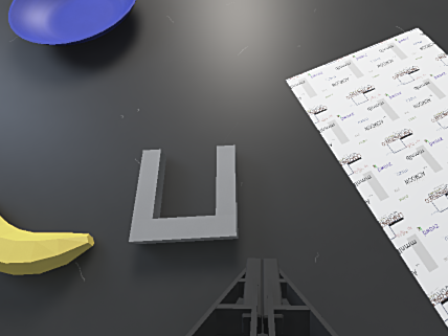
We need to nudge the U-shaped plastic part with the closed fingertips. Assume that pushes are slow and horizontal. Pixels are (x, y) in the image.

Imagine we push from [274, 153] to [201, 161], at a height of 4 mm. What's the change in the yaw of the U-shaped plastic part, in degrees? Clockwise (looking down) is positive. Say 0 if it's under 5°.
-26
